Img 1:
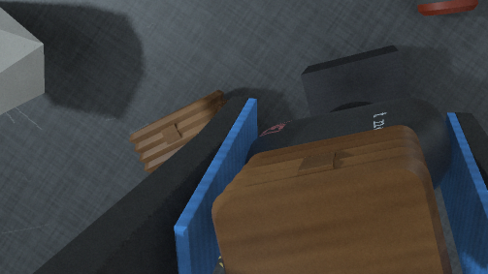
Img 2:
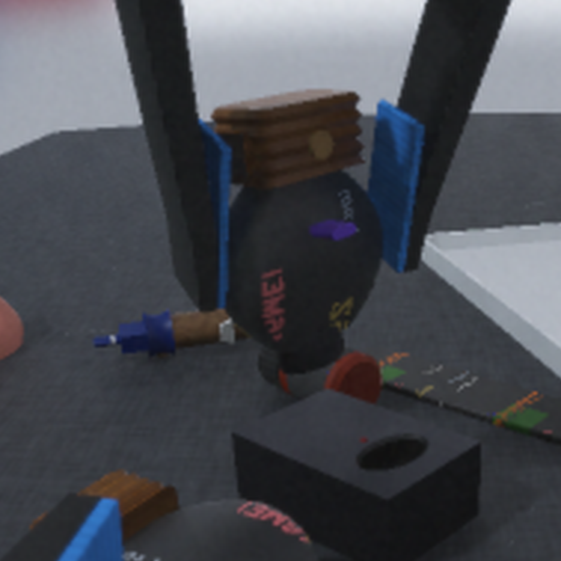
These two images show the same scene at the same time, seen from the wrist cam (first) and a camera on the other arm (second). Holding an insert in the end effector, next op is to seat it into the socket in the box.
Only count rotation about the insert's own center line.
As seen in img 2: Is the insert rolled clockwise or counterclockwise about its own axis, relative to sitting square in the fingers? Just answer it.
counterclockwise
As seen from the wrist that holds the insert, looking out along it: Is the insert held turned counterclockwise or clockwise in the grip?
counterclockwise
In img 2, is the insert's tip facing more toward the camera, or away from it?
away
